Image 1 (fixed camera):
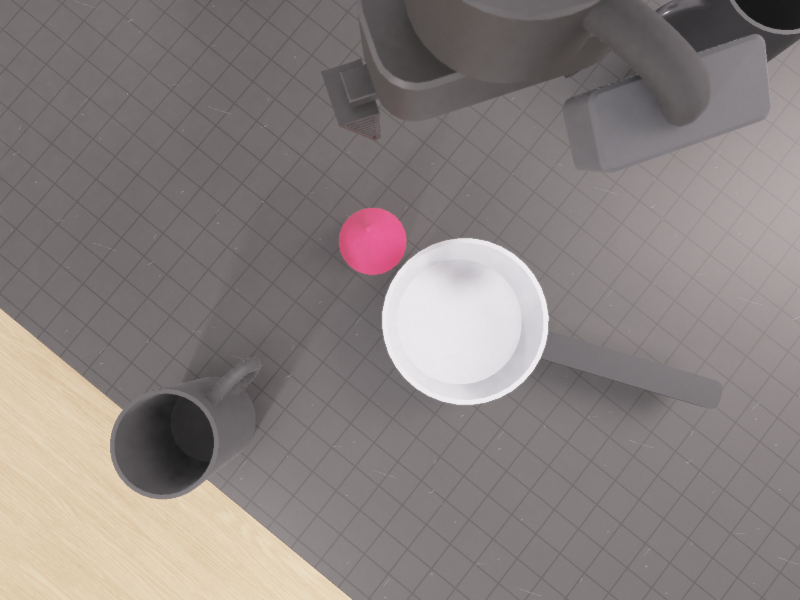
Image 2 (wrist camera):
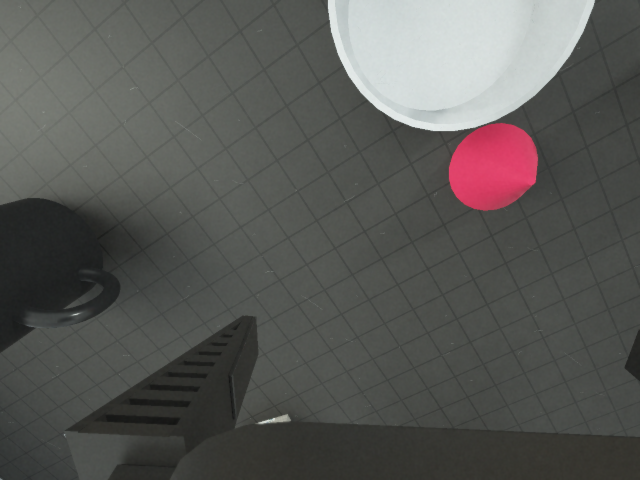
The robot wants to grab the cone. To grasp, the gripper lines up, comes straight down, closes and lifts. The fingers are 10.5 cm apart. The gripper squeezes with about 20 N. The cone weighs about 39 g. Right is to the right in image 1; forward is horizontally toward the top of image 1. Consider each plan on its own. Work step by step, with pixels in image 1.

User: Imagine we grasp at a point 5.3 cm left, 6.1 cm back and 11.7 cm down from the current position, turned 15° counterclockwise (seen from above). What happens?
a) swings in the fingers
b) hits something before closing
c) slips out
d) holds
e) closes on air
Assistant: Open fingertips: (323, 283) and (436, 209)
Their height above the table: 3.4 cm
Way in: clear.
The fingers overlap it by 0.5 cm from their tips.
They meet a corner or a slope.
That's too steep for friction to hold.
Answer: c

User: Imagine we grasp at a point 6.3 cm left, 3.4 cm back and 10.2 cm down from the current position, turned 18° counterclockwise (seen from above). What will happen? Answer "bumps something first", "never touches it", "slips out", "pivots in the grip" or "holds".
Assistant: Open fingertips: (309, 248) and (423, 166)
Their height above the table: 4.9 cm
Way in: clear.
Between the pads: nothing. They close 1.2 cm short of it.
Answer: never touches it

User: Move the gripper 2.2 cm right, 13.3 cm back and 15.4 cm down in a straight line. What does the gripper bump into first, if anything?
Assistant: Path of the gripper's tip: (469, 97) to (470, 338)
Height above the table: 15.1 cm to -0.3 cm
After 15.8 cm, a finger hits the pan at (539, 285).
Answer: The pan
